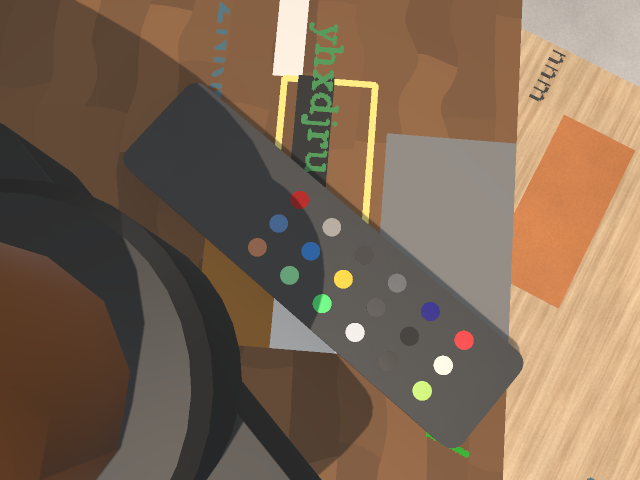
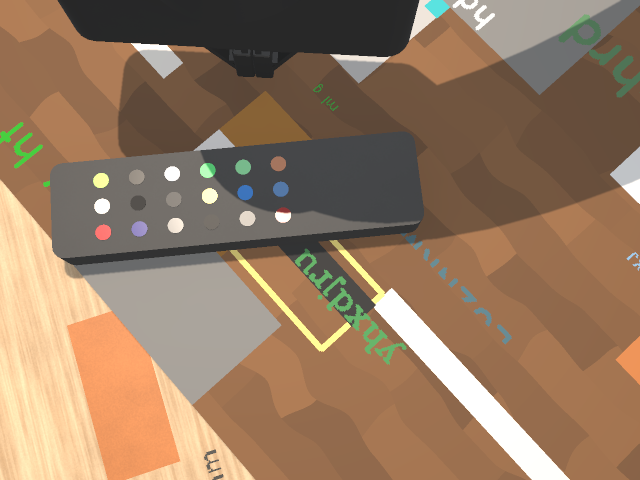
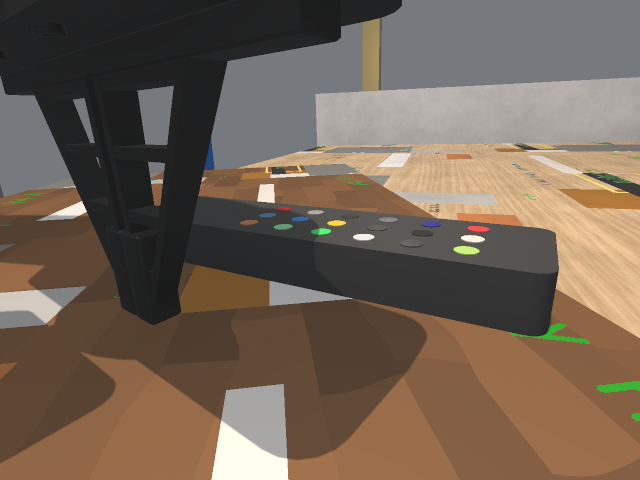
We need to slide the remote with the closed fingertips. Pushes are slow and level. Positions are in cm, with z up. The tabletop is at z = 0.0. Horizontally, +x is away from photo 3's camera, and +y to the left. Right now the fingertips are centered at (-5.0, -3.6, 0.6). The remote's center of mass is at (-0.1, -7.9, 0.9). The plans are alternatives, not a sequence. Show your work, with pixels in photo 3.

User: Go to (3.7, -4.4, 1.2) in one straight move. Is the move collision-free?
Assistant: Path of the gripper's tip: (151, 310) to (240, 214)
Height above the table: 0.6 cm to 1.2 cm
After 4.0 cm, a finger hits the remote at (192, 223).
Answer: No.

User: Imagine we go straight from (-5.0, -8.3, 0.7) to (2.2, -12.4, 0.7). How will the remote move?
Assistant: Center of mass: (310, 241)
Path: (320, 302) to (410, 227)
Looking along the push, its line passes 2.8 cm right of the center of mass.
Pushing on the right turns it counterclockwise.
Answer: It slides, and turns counterclockwise by about 45° (seen from above).

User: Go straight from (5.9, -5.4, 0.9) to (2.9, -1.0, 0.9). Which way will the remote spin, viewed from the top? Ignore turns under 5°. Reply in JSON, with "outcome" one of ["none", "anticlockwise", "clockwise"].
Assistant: Center of mass: (310, 241)
Path: (267, 208) to (167, 225)
Looking along the push, its line passes 6.3 cm right of the center of mass.
Pushing on the right turns it counterclockwise.
Answer: {"outcome": "anticlockwise"}

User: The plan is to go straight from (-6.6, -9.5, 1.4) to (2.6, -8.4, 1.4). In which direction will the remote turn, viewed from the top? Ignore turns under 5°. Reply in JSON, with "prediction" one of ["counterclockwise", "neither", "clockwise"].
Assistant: Center of mass: (310, 241)
Path: (371, 308) to (322, 213)
Looking along the push, its line passes 0.8 cm right of the center of mass.
Pushing on the right turns it counterclockwise.
Answer: {"prediction": "counterclockwise"}

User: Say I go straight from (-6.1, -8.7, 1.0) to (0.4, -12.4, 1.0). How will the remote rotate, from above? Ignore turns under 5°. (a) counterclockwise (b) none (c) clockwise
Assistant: Center of mass: (310, 241)
Path: (338, 312) to (420, 232)
Looking along the push, its line passes 3.7 cm right of the center of mass.
Pushing on the right turns it counterclockwise.
Answer: a
